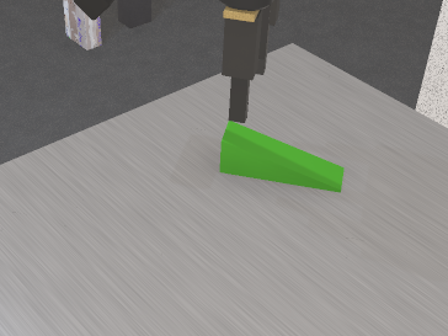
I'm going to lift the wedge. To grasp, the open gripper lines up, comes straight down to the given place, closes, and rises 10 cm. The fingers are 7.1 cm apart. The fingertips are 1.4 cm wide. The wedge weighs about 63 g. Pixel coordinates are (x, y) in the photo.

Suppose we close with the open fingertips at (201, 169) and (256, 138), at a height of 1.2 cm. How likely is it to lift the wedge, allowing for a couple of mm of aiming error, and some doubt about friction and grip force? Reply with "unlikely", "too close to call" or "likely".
too close to call
